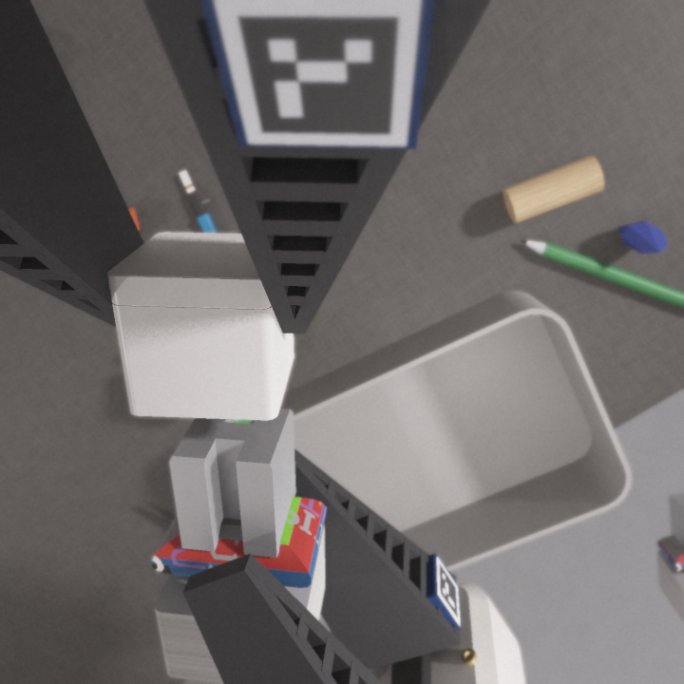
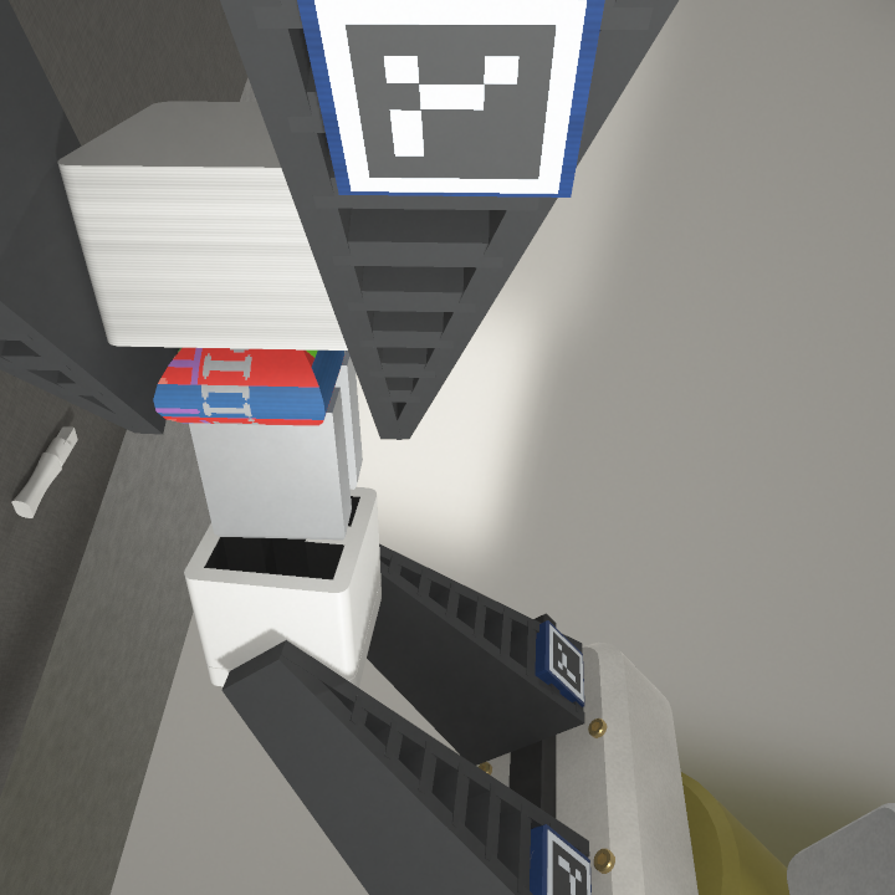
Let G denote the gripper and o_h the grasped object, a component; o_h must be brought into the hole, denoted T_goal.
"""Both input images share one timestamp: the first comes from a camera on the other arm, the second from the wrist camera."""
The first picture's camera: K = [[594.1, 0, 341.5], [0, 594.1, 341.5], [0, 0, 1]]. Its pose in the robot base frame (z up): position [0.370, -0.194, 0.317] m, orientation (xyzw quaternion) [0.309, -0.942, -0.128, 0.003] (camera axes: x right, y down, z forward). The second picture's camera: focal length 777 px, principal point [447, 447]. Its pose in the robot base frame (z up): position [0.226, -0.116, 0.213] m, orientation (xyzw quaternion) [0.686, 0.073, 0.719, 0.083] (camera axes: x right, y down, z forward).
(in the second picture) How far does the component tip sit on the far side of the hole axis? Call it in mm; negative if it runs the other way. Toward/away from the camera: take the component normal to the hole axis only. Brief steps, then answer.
The second picture: tip at [293, 499], hole at [286, 530]
The first picture: tip at [234, 431], hole at [219, 381]
Let g be the gap along the axis, d the offset away from the second picture's camera, and s the offset to the right in the second picture
s ≈ 2.0 mm
In the second picture it looks 5.3 mm out along the axis: 0.76 g + 0.65 d - 0.01 s = 5.3
In the first picture it looks 11.4 mm out along the axis: 0.88 g - 0.28 d + 0.38 s = 11.4
Solving: g = 10.7 mm, d = -4.3 mm
Answer: -4.3
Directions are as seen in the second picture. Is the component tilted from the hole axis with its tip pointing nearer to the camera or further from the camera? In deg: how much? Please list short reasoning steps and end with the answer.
If it were straight, the component would be seen about 52° from end-on
It's seen about 52° from end-on
Its rear end leans 52 - 52 = 0°
Answer: 0 degrees
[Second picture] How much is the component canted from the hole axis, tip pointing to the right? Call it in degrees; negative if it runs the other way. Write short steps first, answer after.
Tip at [293, 499]
50 mm back along its center line: [253, 226]
If it were straight, that would be at [259, 226]
The difference has a component of 5.9 px to the left
At about 7.15 px/mm, that's 5.9 / 7.15 = 0.8 mm
Its rear end leans asin(0.8 / 50) = 1° that way, so its tip points to the right
Answer: 1
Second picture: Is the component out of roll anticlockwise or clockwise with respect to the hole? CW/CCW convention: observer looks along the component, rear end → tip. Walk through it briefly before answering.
Across its tip, its midline runs from [235, 497] to [351, 500]
Matched to the hole, that would run from [237, 495] to [351, 503]
So it's rolled about 4° anticlockwise
Answer: Anticlockwise
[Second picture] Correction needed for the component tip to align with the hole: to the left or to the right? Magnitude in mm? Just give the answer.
2.0 mm left
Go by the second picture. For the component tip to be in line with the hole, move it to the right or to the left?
Left
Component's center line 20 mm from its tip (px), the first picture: [240, 500]
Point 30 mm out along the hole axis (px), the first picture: [229, 489]
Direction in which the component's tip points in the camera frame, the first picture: [0.01, -0.90, -0.44]
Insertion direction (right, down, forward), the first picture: [0.01, -0.90, -0.43]
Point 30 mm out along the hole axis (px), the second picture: [268, 396]
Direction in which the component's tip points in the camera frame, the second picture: [0.00, 0.82, 0.57]
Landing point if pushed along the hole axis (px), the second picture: [299, 543]
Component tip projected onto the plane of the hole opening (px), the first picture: [231, 389]
